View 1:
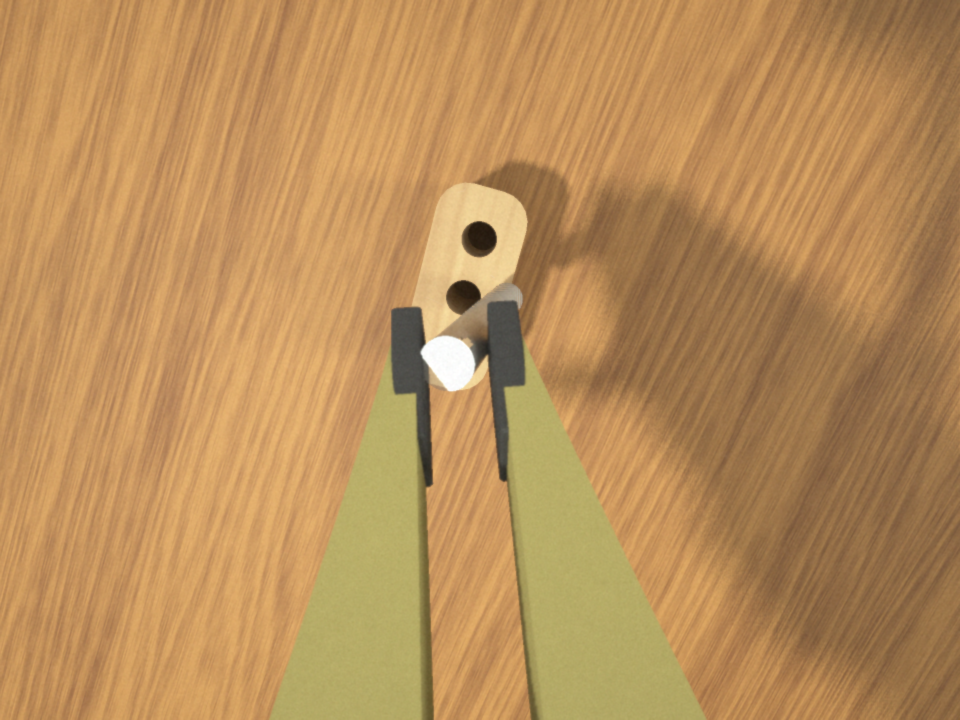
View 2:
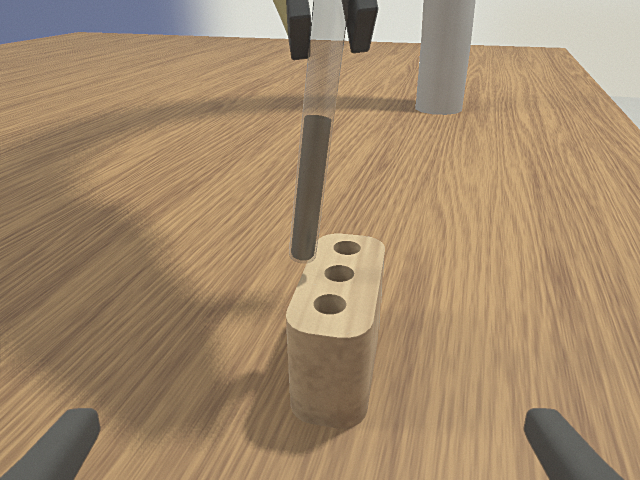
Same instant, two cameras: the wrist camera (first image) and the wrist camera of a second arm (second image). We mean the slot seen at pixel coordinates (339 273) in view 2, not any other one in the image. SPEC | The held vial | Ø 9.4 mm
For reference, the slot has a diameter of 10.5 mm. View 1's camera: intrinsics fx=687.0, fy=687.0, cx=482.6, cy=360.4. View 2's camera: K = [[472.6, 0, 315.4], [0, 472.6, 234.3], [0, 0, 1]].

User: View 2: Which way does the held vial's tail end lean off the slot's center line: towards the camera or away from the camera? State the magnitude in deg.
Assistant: away, 1°

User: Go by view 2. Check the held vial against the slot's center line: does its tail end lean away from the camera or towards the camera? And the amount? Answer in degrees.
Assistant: away, 1°

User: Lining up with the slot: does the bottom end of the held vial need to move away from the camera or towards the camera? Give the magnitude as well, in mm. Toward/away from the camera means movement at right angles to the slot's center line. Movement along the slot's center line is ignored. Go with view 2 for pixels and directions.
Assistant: away, 1.6 mm

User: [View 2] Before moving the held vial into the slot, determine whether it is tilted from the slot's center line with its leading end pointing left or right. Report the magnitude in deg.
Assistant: left, 7°

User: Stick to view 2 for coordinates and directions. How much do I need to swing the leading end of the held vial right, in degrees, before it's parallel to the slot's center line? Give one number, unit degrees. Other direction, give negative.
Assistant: 7
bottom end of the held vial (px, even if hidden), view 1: [506, 298]
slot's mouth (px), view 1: [463, 297]
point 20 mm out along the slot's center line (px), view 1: [459, 306]
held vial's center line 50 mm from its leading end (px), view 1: [479, 328]
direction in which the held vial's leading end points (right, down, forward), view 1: [0.15, -0.22, 0.96]
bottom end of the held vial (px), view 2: [302, 256]
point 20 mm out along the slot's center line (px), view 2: [340, 222]
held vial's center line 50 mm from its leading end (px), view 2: [318, 109]
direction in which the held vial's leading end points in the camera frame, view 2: [-0.11, 0.87, 0.48]
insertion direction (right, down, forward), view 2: [0.01, 0.87, 0.49]
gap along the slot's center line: 7.8 mm
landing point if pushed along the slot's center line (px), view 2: [302, 275]
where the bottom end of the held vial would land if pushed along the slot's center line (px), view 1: [506, 295]

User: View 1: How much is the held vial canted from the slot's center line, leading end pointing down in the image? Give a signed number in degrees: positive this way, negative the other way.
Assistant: 0
